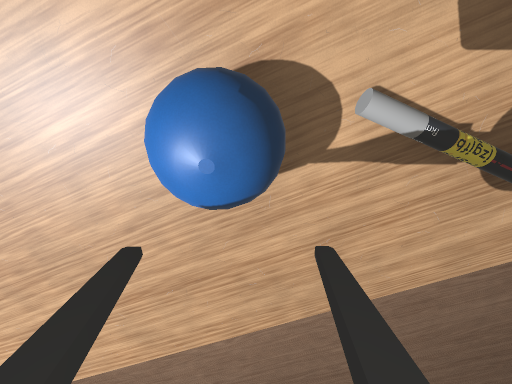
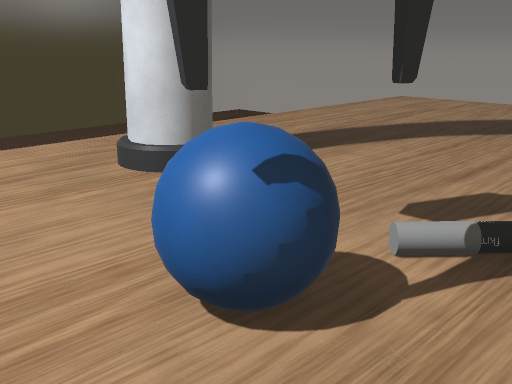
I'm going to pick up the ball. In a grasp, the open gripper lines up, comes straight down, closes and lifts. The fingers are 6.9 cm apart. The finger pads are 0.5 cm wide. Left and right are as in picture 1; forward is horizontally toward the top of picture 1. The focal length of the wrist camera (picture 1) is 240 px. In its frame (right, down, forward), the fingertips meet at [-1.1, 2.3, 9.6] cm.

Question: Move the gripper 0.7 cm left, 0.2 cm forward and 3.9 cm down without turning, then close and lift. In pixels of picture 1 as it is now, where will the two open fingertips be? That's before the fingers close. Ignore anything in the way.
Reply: [158, 199] and [286, 199]

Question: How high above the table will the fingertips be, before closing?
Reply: 4.8 cm

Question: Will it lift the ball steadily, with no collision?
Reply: No
